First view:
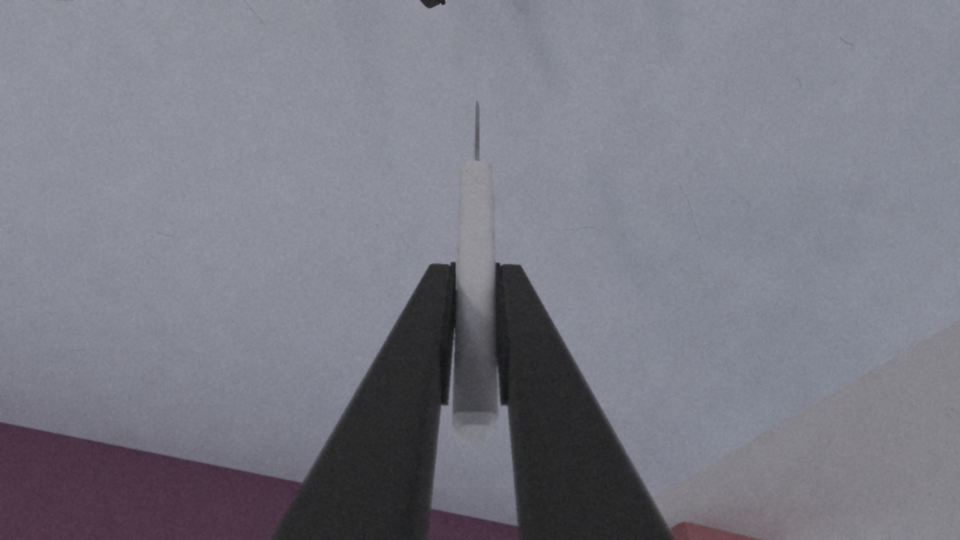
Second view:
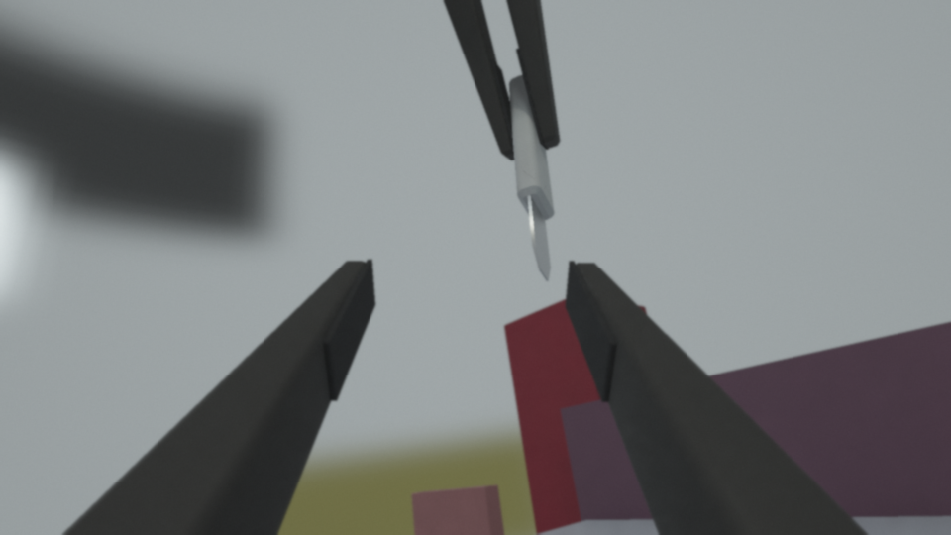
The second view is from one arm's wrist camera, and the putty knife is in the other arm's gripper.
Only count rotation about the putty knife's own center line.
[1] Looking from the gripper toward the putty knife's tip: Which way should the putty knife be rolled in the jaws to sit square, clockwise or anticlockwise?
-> Anticlockwise

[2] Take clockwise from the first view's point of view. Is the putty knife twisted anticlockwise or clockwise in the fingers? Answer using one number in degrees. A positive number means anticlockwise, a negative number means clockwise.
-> -2
